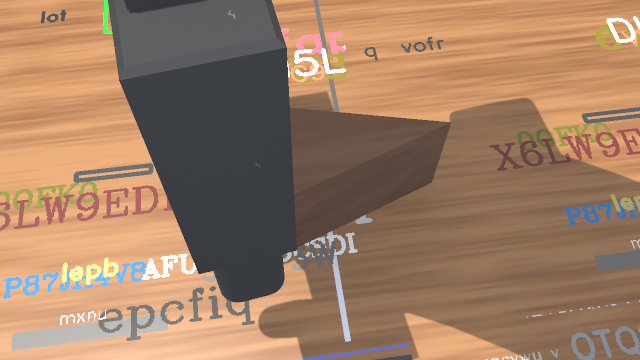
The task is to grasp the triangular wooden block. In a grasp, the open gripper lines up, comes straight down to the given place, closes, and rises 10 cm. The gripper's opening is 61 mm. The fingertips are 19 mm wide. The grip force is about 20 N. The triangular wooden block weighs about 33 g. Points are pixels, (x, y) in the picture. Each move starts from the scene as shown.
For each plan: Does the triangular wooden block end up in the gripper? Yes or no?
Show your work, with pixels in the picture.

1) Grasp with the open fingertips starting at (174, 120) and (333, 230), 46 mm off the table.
Way in: clear.
Between the pads: nothing. They close 7 mm short of it.
Answer: No

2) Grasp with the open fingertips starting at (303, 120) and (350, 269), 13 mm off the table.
Way in: clear.
The fingers overlap it by 26 mm from their tips.
Width at the pads: 27 mm
Once gripped, the pads press on it about 15° from head-on.
Weight: about 33 g
Center of mass: (313, 175), 3 mm horizontally from the middle of where it's gripped
The pads can hold that.
Answer: Yes

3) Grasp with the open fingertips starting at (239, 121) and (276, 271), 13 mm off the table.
Way in: clear.
The fingers overlap it by 26 mm from their tips.
Width at the pads: 41 mm
Once gripped, the pads press on it about 5° from head-on.
Weight: about 33 g
Center of mass: (313, 175), 20 mm horizontally from the middle of where it's gripped
The pads can hold that.
Answer: Yes

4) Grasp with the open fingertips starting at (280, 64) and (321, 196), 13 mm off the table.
Way in: a finger hits the triangular wooden block at (300, 178).
Answer: No

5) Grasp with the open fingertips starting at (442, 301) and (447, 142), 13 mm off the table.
Way in: clear.
The fingers overlap it by 26 mm from their tips.
Width at the pads: 1 mm
Once gripped, the pads press on it about 15° from head-on.
Weight: about 33 g
Center of mass: (313, 175), 42 mm horizontally from the middle of where it's gripped
The pads can hold that.
Answer: Yes

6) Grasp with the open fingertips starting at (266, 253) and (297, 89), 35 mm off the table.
Way in: clear.
The fingers overlap it by 4 mm from their tips.
Width at the pads: 39 mm
Once gripped, the pads press on it about 15° from head-on.
Weight: about 33 g
Center of mass: (313, 175), 11 mm horizontally from the middle of where it's gripped
The pads can hold that.
Answer: Yes
